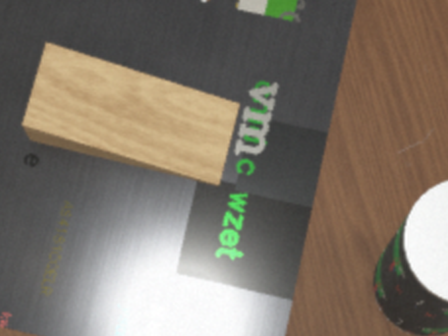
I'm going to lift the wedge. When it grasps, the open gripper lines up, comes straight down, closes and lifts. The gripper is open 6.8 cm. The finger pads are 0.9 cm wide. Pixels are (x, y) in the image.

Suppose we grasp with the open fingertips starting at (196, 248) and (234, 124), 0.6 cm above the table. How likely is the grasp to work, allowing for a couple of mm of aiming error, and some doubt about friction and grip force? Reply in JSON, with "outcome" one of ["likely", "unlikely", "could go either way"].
{"outcome": "unlikely"}
